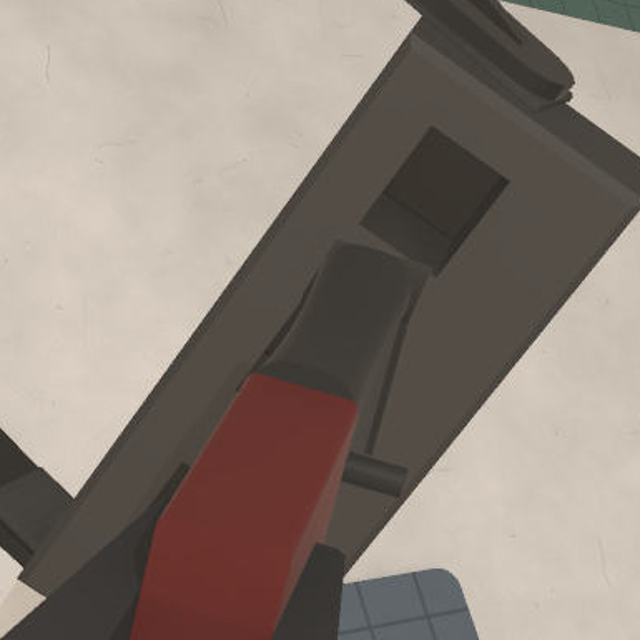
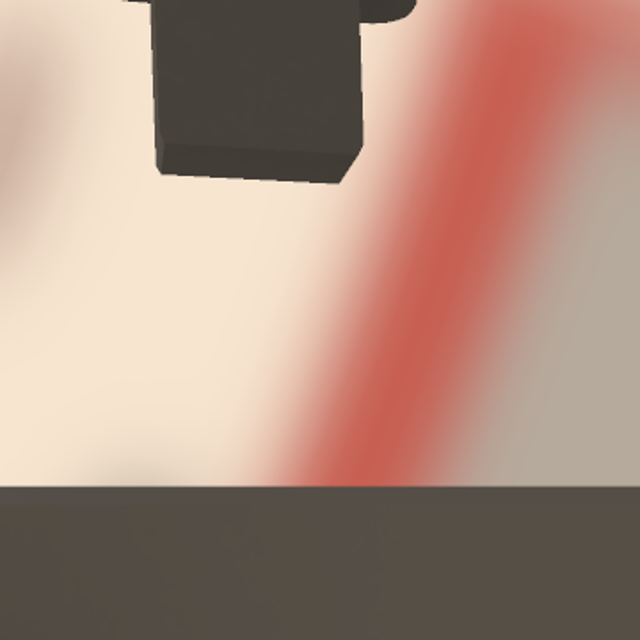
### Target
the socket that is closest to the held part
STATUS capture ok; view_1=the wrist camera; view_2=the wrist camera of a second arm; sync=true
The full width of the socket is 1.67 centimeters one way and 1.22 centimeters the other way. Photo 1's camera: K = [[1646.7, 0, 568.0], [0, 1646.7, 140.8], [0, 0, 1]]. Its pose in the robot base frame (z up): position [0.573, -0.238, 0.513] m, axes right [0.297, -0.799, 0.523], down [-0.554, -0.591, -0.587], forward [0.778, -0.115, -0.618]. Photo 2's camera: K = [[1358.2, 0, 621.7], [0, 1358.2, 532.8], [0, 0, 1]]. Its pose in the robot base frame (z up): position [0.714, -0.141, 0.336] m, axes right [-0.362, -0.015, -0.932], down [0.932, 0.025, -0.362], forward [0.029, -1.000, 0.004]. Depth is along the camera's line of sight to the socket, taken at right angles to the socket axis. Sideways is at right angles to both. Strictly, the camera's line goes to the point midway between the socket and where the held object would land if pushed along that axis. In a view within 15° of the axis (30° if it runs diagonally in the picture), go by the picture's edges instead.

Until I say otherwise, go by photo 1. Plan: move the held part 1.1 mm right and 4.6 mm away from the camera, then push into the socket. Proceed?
No. That move goes the wrong way. Roll the held part 20° clockwise, as seen from its tail end. Shift the held part 1.1 mm right and 4.6 mm towards the camera. Then push it straight in.

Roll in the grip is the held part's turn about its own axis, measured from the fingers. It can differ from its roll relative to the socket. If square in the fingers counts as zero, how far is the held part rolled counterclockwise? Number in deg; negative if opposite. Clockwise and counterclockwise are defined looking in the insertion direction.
1
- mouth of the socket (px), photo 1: (433, 202)
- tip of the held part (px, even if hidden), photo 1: (369, 312)
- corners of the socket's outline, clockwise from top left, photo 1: (431, 125), (510, 181), (436, 277), (358, 223)
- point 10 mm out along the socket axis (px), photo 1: (420, 230)
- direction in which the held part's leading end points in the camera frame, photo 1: [0.07, -0.28, 0.96]
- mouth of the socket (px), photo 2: (203, 487)
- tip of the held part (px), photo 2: (257, 165)
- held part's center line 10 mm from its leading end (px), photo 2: (253, 41)
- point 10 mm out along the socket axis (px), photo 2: (202, 366)
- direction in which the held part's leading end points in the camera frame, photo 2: [0.03, 1.00, 0.03]
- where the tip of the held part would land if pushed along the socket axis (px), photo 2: (259, 487)
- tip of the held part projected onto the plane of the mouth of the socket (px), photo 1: (411, 229)

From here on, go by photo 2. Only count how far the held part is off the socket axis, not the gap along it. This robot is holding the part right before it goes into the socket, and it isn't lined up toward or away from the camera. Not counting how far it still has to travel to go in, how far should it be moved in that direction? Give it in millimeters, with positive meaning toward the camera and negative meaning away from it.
-1.6 mm

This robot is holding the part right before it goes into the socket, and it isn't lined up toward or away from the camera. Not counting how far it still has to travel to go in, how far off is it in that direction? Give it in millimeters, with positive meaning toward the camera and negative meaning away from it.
+1.6 mm
